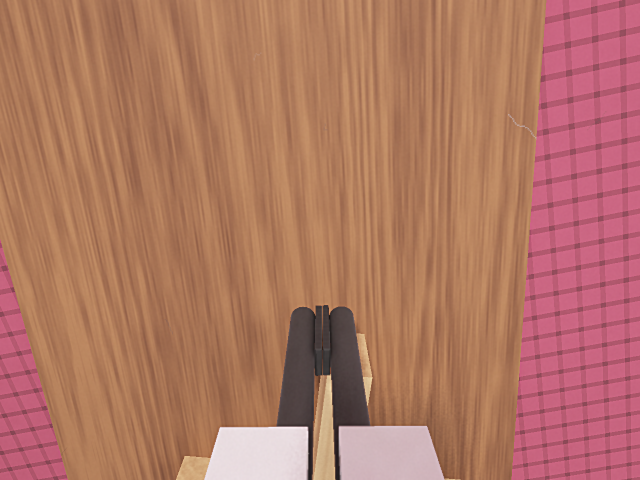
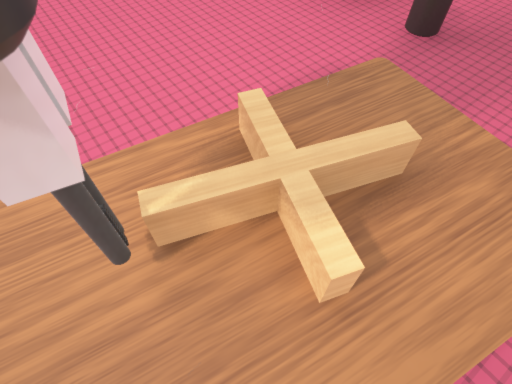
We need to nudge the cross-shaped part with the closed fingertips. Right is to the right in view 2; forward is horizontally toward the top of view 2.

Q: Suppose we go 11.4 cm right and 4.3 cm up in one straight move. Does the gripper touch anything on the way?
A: Yes.
